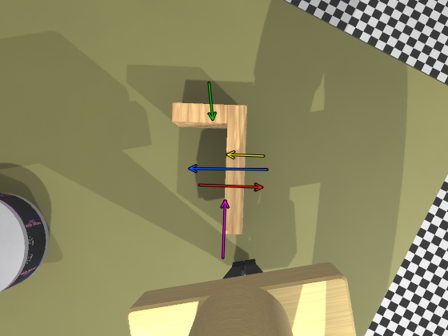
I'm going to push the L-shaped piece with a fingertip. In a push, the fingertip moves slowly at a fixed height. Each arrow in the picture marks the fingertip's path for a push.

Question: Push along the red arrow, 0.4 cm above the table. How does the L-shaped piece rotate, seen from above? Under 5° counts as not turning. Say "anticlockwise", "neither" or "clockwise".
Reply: anticlockwise
